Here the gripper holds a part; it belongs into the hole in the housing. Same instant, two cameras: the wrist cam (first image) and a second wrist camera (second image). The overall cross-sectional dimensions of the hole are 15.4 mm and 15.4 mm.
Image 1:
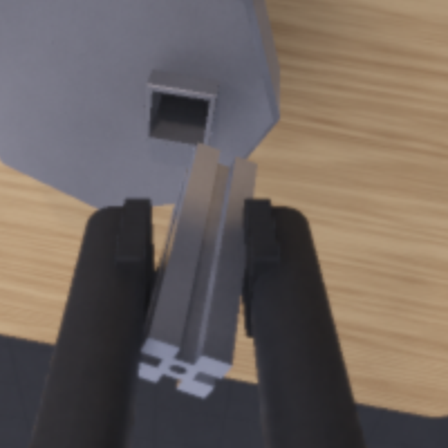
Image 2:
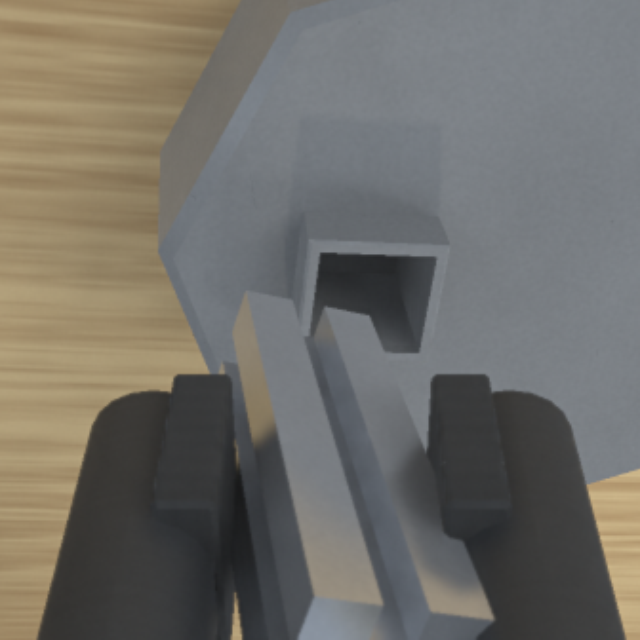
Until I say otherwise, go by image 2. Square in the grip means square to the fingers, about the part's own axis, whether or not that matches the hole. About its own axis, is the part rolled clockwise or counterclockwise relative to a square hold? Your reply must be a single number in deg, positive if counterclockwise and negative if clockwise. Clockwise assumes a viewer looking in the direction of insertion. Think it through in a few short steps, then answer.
Across its tip, its midline runs from (227, 346) to (349, 370)
Square in the fingers, that would run from (224, 364) to (352, 352)
So it's rolled about 18° clockwise
Final answer: -18
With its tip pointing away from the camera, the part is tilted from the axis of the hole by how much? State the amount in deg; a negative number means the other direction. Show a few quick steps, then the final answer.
If it were straight, the part would be seen about 37° from end-on
It's seen about 32° from end-on
Its rear end leans 37 - 32 = 5° toward the camera, so its tip points away from the camera
Final answer: +5
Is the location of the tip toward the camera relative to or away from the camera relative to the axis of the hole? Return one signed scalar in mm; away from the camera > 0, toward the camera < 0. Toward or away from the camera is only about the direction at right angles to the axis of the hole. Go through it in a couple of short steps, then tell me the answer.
Image 2: tip at (289, 358), hole at (371, 304)
Image 1: tip at (217, 173), hole at (178, 119)
Let g be the gap along the axis, d the offset away from image 2's camera, and s the offset to the right in image 2
s ≈ -11.3 mm
In image 2 it looks 3.6 mm out along the axis: 0.58 g + 0.82 d + 0.05 s = 3.6
In image 1 it looks 10.3 mm out along the axis: 0.59 g - 0.75 d + 0.31 s = 10.3
Solving: g = 15.7 mm, d = -6.0 mm
Final answer: -6.0
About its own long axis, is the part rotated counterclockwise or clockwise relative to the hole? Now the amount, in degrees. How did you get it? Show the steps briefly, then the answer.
Across its tip, its midline runs from (227, 346) to (349, 370)
Matched to the hole, that would run from (224, 358) to (352, 358)
So it's rolled about 12° clockwise
Final answer: clockwise, 12°
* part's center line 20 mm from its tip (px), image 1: (204, 238)
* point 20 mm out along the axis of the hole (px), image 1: (165, 167)
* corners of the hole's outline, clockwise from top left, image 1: (152, 90), (210, 100), (202, 146), (148, 137)
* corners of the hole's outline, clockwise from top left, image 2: (320, 252), (437, 256), (419, 353), (307, 350)
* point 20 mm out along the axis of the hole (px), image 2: (396, 400)
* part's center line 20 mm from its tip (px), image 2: (316, 462)
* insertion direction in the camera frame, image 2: [-0.12, -0.47, 0.88]
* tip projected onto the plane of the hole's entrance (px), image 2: (278, 284)
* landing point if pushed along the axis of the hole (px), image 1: (222, 134)
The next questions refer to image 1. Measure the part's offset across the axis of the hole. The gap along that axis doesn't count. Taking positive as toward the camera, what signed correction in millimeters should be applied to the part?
+2.2 mm
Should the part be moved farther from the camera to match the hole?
No
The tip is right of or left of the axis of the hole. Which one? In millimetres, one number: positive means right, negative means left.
+12.6
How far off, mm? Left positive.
-12.6 mm
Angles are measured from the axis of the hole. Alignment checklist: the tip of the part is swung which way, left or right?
right
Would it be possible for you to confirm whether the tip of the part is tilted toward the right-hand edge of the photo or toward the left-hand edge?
It is tilted toward the right-hand edge.
